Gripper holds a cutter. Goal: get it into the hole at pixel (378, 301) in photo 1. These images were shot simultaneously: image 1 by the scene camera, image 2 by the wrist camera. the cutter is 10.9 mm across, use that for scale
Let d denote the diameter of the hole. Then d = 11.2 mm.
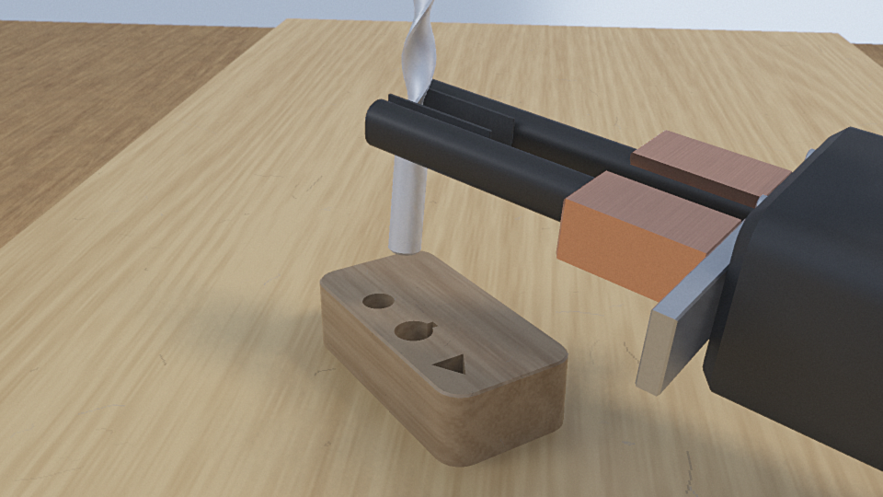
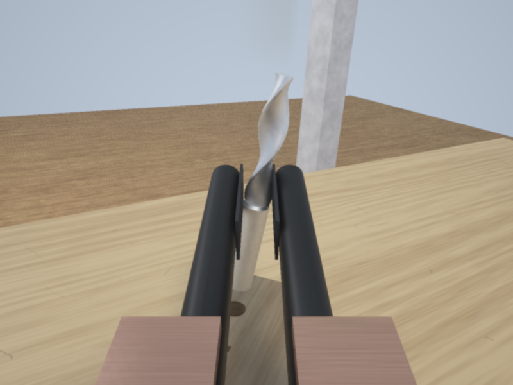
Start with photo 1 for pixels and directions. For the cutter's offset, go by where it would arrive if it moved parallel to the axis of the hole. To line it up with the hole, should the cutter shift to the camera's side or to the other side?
the other side
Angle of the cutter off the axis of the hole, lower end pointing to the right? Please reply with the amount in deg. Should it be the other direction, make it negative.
-5.0
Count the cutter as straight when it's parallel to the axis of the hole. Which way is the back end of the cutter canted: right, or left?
It's canted right.
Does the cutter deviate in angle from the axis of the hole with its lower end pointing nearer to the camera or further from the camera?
Nearer
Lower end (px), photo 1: (404, 251)
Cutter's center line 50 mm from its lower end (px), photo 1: (415, 102)
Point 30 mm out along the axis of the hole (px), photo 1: (376, 222)
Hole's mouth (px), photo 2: (234, 308)
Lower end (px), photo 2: (238, 285)
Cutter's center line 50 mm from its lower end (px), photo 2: (261, 178)
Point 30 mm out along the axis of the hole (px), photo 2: (236, 254)
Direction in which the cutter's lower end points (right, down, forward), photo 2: [-0.20, 0.90, 0.39]
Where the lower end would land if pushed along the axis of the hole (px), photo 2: (236, 324)
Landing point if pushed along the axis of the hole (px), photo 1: (405, 308)
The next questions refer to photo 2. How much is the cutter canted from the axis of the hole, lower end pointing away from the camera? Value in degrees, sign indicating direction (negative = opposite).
-0.3
